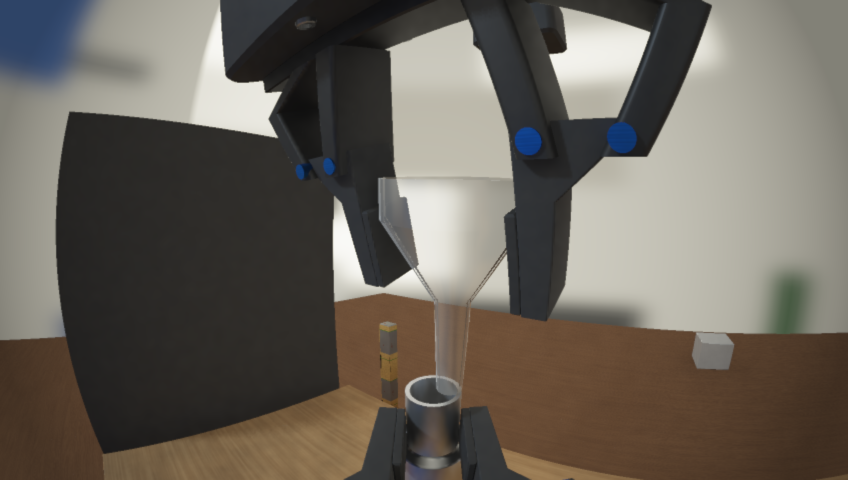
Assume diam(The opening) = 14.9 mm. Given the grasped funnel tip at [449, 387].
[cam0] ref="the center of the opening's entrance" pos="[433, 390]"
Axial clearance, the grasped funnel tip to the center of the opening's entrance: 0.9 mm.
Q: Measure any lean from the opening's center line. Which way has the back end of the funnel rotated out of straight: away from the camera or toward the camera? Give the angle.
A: Toward the camera, 5°

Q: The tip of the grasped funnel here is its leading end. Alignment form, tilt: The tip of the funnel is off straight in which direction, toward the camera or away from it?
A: The tip is off straight by 5° away from the camera.

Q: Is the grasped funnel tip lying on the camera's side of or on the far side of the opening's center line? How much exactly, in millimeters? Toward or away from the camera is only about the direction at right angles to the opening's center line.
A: Far side, 0.4 mm

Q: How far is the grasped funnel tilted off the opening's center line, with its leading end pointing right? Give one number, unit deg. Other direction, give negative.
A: 0
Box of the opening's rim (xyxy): [409, 377, 457, 403]
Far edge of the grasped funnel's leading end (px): [449, 379]
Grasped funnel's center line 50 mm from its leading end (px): [454, 228]
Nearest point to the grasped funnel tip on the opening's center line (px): [433, 387]
